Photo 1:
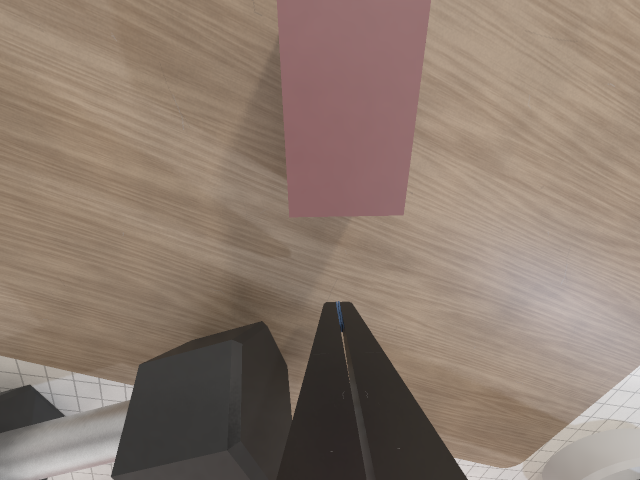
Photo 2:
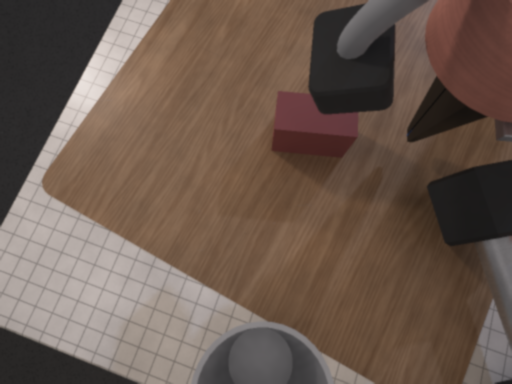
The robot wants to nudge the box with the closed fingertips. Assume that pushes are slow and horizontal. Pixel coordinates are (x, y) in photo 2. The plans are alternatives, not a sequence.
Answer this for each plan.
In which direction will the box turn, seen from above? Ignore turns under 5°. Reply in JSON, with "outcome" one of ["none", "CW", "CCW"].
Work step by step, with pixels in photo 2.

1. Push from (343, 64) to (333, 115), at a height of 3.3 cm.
Center of mass: (312, 126)
Looking along the push, its line passes 1.3 cm left of the center of mass.
Pushing on the left turns it clockwise.
Answer: {"outcome": "CW"}

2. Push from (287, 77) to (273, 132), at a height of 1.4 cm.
Center of mass: (312, 126)
Looking along the push, its line passes 2.9 cm right of the center of mass.
Pushing on the right turns it counterclockwise.
Answer: {"outcome": "CCW"}

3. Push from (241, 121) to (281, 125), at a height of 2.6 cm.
Center of mass: (312, 126)
Looking along the push, its line passes 0.3 cm right of the center of mass.
That leaves almost no lever to turn it.
Answer: {"outcome": "none"}
